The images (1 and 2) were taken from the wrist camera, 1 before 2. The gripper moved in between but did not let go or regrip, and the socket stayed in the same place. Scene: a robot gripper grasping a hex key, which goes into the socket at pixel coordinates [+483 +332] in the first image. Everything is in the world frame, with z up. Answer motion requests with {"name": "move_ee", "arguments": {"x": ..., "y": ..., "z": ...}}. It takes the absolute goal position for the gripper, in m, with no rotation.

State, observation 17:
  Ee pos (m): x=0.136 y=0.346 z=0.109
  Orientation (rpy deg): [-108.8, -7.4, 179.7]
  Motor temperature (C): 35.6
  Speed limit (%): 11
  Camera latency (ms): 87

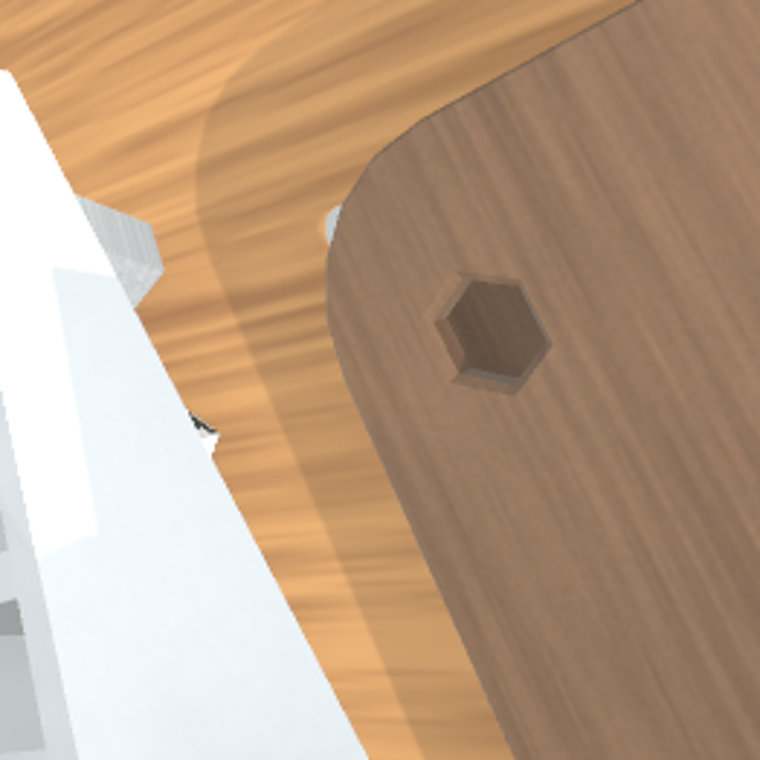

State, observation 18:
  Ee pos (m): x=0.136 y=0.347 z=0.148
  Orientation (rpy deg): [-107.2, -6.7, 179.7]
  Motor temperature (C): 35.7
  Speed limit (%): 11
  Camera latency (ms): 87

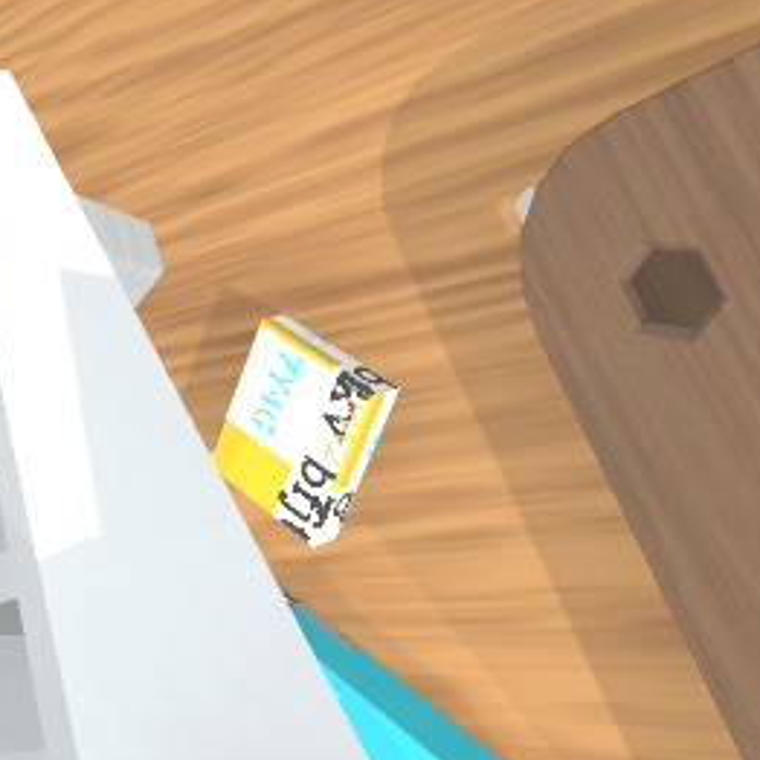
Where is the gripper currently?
x=0.136 y=0.347 z=0.148
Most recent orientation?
[-107.2, -6.7, 179.7]
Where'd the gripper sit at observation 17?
x=0.136 y=0.346 z=0.109
